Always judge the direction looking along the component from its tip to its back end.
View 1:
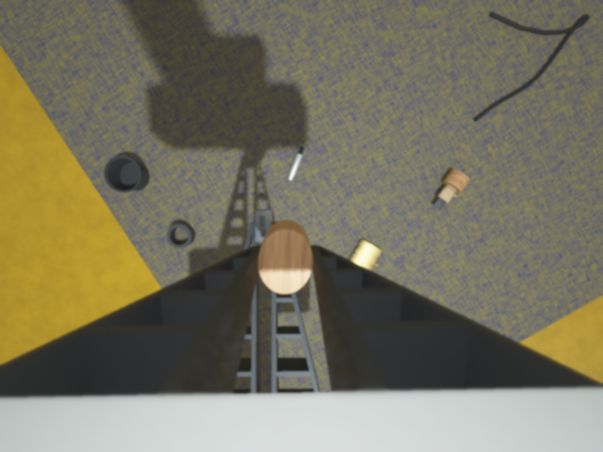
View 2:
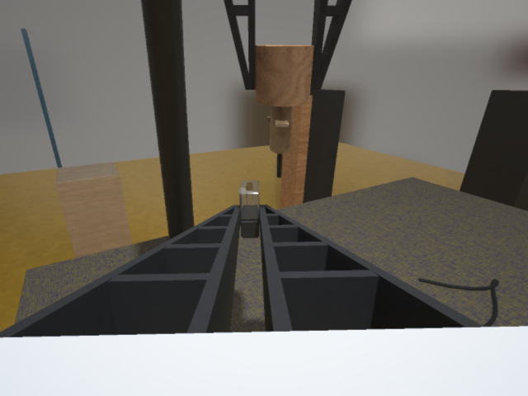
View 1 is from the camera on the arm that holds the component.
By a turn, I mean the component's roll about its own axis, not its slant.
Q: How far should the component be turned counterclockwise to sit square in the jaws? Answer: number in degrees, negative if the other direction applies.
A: -4
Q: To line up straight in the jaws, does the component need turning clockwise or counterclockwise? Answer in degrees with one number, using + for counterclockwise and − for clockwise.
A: -4
